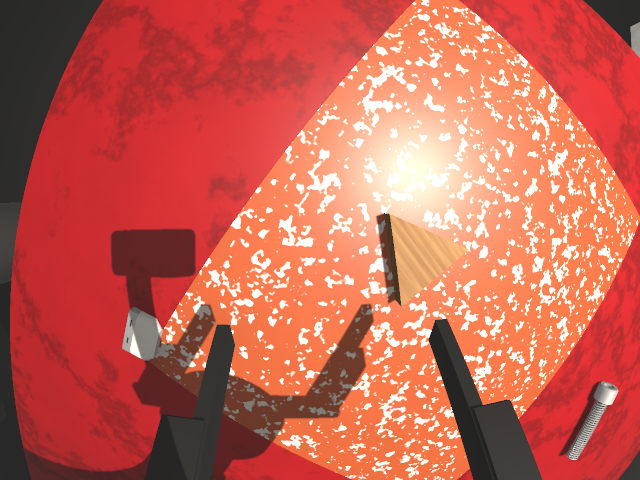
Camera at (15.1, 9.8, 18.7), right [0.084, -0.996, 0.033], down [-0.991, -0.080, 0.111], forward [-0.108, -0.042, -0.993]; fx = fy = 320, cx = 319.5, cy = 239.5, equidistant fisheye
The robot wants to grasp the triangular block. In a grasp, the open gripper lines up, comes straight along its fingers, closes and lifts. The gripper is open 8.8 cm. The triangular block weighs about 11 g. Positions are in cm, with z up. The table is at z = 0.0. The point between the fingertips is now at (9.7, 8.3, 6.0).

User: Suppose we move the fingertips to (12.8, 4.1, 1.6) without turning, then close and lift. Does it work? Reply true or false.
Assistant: false

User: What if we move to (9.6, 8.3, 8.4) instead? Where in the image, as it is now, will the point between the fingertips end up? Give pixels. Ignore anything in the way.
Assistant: (338, 362)

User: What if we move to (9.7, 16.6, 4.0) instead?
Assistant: (168, 301)

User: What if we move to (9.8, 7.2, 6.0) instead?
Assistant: (360, 332)

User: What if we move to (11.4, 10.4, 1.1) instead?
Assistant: (294, 268)

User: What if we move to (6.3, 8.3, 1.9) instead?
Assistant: (323, 360)

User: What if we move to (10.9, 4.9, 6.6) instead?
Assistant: (418, 314)

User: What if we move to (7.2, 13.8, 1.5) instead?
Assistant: (232, 334)
